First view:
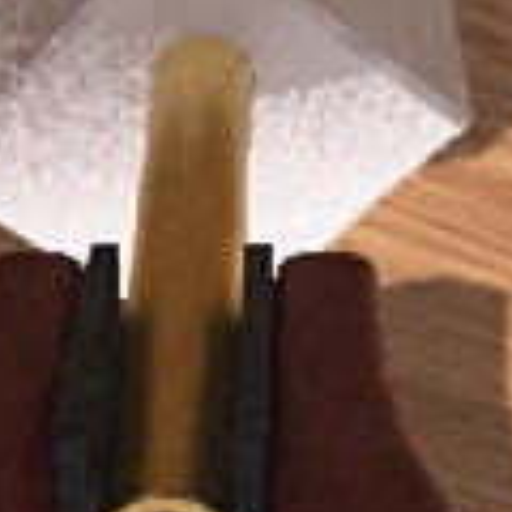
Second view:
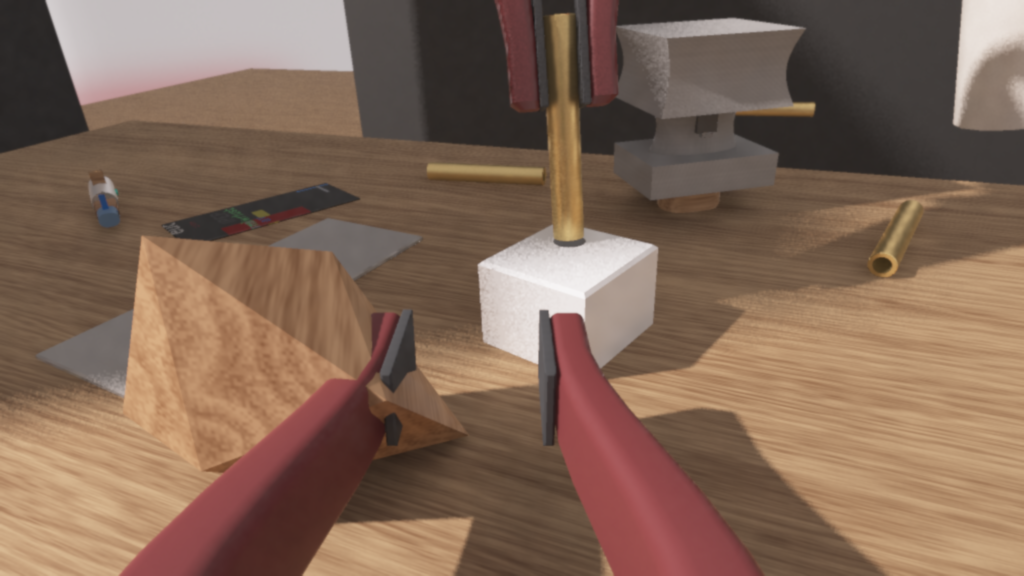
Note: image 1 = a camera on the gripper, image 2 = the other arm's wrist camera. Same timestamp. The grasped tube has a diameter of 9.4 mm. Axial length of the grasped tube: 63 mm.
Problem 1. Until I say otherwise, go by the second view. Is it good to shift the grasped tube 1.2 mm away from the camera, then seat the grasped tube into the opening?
No. That move goes the wrong way. Tilt the grasped tube's back end 3 degrees right and 6 degrees towards the camera, pivoting on its tip. Shift the grasped tube 1.2 mm towards the camera. Then slide it straight in.
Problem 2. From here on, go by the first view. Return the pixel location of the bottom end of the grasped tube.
(202, 77)
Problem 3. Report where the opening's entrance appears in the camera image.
(204, 80)
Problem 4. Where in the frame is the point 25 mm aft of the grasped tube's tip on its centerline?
(191, 226)
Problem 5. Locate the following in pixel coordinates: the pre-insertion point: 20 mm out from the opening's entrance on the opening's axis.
(203, 215)
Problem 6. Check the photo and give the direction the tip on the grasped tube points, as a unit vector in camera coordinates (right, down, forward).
[0.00, -0.54, 0.84]
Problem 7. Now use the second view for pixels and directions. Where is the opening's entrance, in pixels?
(569, 241)
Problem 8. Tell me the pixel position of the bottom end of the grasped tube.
(568, 236)
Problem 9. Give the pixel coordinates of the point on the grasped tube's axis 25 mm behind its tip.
(564, 155)
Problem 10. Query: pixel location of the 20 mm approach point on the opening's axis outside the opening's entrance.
(569, 178)
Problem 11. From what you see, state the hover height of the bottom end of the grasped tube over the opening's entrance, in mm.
1.1
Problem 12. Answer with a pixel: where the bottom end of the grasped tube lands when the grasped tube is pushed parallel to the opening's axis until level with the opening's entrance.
(568, 239)
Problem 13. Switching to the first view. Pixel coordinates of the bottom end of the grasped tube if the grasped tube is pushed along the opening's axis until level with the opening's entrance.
(202, 70)
